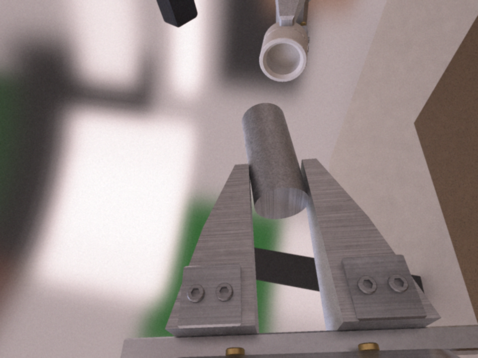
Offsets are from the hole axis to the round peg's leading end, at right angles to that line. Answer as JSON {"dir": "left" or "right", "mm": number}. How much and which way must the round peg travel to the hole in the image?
{"dir": "right", "mm": 6}
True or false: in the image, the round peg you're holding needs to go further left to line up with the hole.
False
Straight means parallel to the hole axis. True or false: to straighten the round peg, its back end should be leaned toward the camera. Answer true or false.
false
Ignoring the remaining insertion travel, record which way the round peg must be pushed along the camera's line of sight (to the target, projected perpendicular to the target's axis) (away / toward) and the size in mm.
Away, 4 mm
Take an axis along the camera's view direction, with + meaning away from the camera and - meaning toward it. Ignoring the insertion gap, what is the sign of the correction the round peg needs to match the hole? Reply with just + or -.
+
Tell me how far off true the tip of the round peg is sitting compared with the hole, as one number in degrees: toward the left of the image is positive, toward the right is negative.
15°
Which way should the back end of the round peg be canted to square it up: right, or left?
It should be canted left.
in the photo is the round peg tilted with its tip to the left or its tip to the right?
left
